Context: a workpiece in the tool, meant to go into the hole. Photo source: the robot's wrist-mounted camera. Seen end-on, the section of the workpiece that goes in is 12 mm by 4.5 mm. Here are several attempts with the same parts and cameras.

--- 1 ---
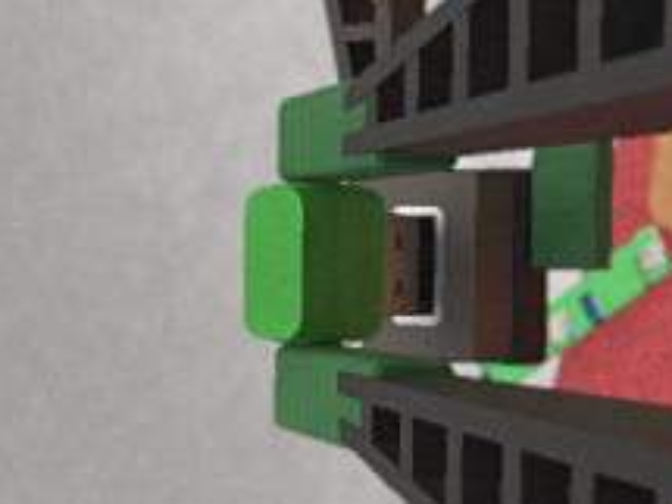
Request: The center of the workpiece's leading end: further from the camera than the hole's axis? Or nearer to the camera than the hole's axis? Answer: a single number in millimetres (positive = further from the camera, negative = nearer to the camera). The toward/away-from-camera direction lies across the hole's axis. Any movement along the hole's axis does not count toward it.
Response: 0.0

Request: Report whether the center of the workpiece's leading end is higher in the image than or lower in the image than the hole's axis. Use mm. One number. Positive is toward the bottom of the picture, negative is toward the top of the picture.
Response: 0.0

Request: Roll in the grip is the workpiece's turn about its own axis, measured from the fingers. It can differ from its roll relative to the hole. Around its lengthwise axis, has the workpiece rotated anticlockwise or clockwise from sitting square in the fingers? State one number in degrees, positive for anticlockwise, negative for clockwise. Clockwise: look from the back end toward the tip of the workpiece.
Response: 0

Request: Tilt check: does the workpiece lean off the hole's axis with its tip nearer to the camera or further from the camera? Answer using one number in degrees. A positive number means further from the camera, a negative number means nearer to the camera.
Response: 0

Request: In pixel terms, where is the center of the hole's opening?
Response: [416, 265]

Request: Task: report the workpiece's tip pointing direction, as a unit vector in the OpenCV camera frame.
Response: [0.52, 0.00, 0.86]

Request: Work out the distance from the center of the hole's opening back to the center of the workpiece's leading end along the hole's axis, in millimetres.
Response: 4.5 mm

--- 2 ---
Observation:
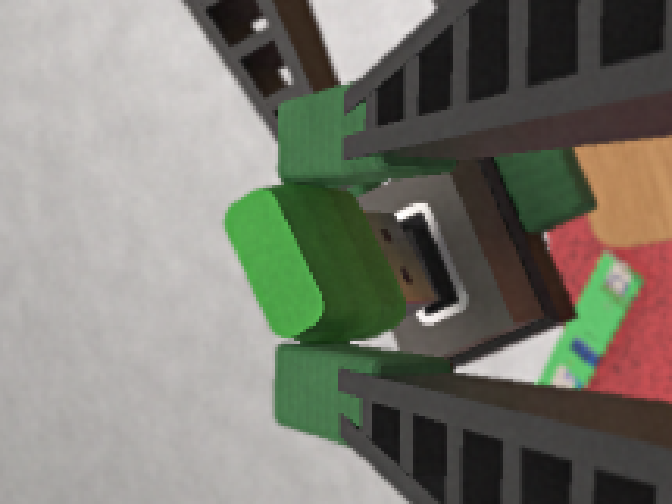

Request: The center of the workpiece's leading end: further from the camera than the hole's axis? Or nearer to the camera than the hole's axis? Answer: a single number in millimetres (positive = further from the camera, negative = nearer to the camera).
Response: 0.2

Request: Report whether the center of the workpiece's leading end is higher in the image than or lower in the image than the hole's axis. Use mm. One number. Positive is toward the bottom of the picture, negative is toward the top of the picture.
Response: -0.1

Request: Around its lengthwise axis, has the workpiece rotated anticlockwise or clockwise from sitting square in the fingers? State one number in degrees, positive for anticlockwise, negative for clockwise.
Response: 29

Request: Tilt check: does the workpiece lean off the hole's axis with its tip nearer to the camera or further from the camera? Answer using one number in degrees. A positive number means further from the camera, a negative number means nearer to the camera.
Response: -2

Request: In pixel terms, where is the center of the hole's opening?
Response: [424, 263]

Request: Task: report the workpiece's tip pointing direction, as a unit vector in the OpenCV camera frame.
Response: [0.52, 0.00, 0.86]

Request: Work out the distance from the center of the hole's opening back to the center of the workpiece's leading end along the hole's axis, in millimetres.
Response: 7.0 mm

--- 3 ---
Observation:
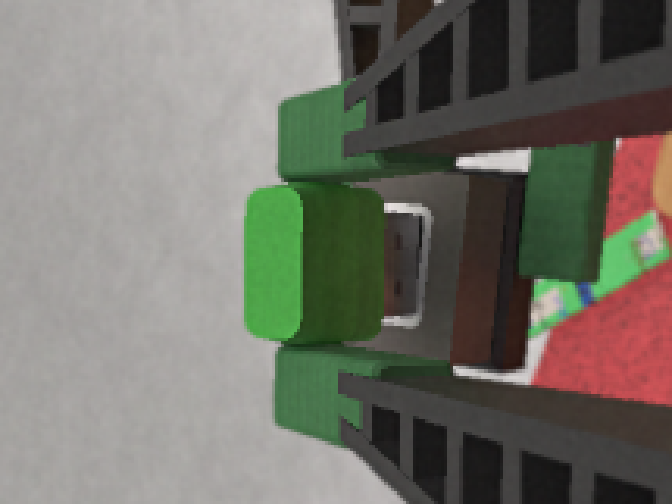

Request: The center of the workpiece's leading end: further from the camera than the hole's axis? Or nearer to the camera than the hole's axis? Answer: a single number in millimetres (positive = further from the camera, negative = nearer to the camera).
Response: -0.2

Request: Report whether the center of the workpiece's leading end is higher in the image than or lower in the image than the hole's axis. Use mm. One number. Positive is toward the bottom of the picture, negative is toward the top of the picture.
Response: 0.0

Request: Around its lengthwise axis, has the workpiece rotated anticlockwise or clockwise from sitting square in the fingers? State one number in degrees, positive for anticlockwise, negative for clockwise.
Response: 0

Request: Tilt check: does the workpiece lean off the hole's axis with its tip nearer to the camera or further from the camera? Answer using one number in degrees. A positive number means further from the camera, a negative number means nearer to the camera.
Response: 0

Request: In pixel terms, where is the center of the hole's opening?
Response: [400, 264]

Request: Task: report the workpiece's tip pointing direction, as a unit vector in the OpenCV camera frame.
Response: [0.52, 0.00, 0.86]

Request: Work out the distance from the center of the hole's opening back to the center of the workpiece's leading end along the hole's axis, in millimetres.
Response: 0.1 mm

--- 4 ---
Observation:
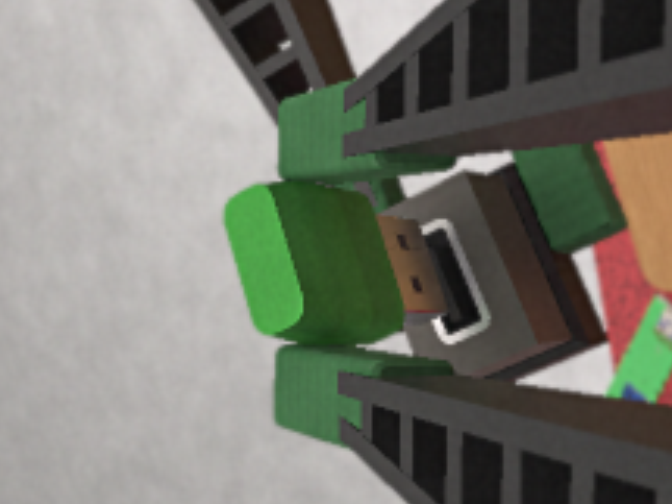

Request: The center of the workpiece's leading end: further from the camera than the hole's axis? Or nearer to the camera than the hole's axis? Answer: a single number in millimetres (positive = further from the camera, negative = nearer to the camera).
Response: 1.5

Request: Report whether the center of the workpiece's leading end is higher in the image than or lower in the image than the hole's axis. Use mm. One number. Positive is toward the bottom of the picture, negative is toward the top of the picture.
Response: -1.0

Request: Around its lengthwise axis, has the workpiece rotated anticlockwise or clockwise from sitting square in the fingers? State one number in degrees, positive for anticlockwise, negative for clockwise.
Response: 23

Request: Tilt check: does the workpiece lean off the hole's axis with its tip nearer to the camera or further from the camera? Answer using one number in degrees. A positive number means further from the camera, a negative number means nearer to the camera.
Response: -7

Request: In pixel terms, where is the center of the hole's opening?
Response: [445, 281]

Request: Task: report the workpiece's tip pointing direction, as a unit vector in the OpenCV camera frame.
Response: [0.62, 0.05, 0.79]

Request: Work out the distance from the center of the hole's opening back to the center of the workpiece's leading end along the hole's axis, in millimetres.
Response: 4.4 mm

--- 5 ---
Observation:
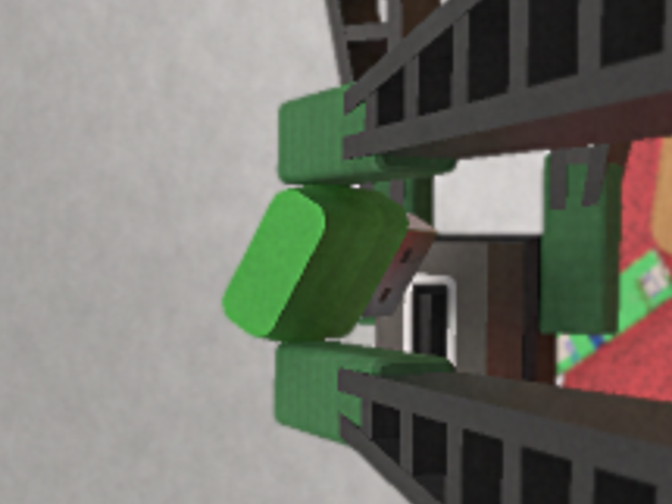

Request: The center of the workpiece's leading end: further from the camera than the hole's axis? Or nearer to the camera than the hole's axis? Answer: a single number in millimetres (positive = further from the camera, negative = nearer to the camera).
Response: -0.5

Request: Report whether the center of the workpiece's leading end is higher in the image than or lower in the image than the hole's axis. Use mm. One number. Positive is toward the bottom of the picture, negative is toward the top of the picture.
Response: -8.4

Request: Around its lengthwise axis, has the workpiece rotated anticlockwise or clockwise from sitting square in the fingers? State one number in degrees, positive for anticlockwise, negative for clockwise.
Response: -30

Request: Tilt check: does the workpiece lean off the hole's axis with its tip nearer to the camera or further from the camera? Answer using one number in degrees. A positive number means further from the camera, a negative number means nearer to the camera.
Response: 0

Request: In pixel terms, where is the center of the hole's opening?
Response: [429, 332]

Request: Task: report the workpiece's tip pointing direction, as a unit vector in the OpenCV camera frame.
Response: [0.52, 0.00, 0.86]

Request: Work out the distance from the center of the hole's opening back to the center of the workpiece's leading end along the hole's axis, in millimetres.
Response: 8.6 mm

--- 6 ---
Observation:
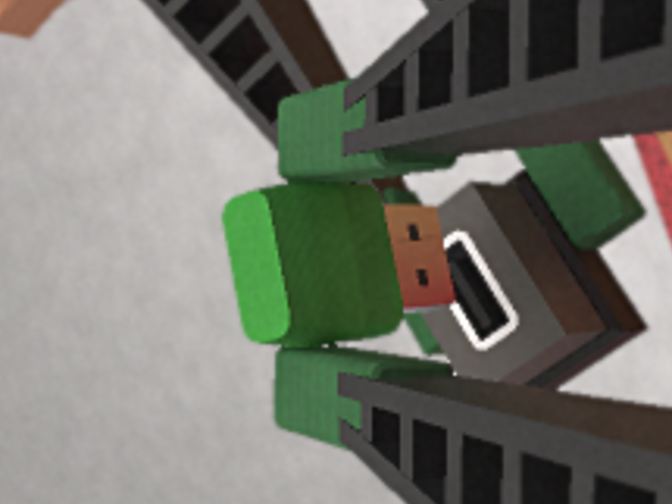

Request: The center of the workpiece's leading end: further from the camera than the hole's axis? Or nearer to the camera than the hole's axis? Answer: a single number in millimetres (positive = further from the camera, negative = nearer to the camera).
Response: -0.6

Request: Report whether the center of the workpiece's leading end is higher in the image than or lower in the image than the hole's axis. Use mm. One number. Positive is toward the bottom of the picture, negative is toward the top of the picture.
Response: -4.0

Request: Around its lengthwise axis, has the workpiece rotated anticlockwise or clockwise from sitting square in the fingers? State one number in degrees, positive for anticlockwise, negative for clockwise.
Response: 13

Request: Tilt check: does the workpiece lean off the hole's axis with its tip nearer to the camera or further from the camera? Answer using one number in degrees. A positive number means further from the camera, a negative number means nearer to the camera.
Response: -7

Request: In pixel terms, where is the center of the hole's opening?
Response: [470, 289]

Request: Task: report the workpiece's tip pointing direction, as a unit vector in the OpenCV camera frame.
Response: [0.68, -0.04, 0.73]

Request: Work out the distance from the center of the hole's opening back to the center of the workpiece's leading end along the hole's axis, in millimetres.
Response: 10.8 mm

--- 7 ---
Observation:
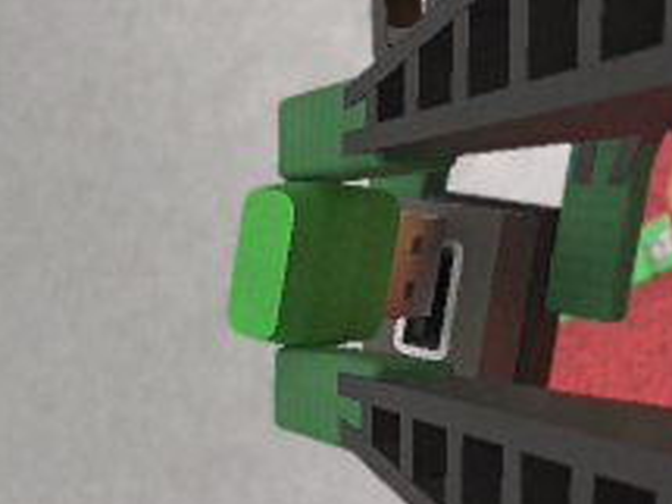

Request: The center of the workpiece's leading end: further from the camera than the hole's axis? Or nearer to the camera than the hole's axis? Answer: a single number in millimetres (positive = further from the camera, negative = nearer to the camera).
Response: -0.1

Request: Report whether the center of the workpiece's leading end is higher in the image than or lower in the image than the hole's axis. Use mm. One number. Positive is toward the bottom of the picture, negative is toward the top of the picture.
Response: -4.0

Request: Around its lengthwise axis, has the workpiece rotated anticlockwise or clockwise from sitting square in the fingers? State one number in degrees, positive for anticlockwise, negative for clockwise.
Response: -11

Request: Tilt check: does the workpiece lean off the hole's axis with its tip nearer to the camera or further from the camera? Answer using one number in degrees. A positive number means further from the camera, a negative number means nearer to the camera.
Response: -9

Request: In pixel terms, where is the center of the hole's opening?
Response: [428, 296]

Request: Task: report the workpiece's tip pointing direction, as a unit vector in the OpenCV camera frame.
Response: [0.64, -0.01, 0.77]

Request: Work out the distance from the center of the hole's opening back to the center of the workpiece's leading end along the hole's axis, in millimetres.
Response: 1.4 mm
